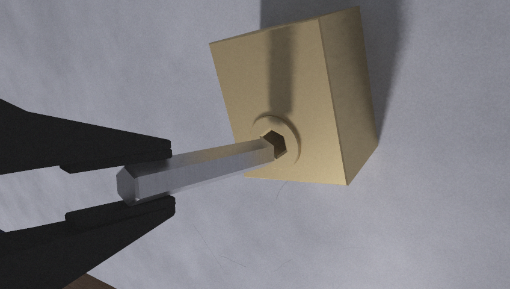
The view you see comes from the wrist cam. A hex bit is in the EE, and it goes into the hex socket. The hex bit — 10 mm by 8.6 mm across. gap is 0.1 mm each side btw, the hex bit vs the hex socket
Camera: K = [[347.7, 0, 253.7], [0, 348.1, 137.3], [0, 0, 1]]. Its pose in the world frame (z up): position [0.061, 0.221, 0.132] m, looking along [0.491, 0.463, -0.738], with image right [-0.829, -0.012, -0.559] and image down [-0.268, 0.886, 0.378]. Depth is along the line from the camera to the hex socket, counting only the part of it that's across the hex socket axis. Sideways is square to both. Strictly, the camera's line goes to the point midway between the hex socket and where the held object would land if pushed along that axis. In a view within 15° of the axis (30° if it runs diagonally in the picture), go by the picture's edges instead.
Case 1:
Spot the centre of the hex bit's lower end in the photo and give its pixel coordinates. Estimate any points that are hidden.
[265, 152]
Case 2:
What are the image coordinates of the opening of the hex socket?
[273, 143]
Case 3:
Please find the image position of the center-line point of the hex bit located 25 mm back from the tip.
[213, 164]
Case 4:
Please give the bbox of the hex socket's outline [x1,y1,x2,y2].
[262, 131, 284, 155]
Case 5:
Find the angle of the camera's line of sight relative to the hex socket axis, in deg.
40
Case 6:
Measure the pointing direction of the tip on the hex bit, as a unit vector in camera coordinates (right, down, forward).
[0.62, -0.11, 0.77]
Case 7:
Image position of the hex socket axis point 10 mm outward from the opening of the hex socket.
[258, 155]
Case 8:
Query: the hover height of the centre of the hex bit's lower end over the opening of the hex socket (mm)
7.4
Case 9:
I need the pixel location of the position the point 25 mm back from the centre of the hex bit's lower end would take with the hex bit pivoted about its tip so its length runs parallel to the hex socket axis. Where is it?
[218, 187]
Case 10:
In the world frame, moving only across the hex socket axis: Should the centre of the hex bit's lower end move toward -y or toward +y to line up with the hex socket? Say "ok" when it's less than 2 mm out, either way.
ok
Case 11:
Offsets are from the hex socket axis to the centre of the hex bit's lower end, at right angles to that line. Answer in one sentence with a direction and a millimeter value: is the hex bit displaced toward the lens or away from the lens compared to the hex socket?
It is displaced 1.0 mm toward the lens.
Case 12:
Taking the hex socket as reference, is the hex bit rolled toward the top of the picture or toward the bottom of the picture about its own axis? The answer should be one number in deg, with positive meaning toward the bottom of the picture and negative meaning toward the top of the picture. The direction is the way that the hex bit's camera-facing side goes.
2
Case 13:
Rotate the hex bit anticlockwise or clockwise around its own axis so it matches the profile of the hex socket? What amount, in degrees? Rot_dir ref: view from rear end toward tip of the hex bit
2 deg anticlockwise
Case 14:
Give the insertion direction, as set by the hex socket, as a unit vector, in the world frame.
[0.00, 0.00, -1.00]
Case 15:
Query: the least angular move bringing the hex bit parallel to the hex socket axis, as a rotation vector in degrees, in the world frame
[-15, -6, 0]
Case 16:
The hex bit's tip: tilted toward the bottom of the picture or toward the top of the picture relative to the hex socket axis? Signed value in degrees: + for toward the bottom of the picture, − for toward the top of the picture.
14
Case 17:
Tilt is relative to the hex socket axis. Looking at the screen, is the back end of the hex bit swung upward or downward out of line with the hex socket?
upward
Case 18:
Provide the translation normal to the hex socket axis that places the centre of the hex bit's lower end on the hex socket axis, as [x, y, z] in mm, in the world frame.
[1.1, 0.3, 0.0]
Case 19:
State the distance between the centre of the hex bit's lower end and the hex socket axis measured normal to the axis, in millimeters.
1.2
